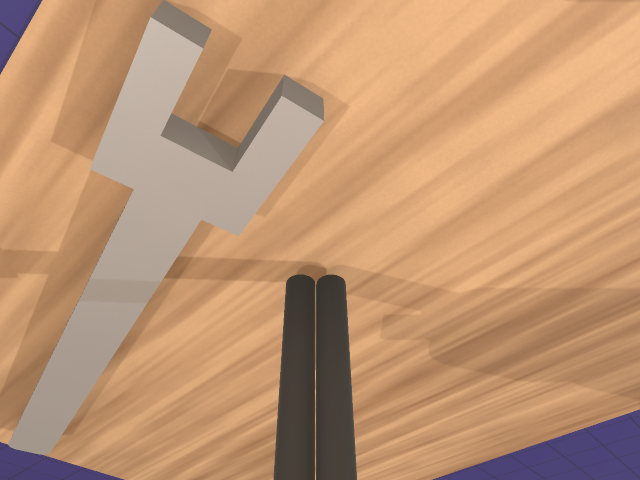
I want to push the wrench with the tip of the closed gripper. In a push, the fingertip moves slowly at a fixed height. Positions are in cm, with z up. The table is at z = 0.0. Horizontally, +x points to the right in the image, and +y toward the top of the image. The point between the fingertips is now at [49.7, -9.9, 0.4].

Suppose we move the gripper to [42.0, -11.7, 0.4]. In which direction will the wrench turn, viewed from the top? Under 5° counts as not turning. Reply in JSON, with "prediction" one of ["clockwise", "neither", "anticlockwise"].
{"prediction": "neither"}

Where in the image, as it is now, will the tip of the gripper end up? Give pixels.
[82, 320]
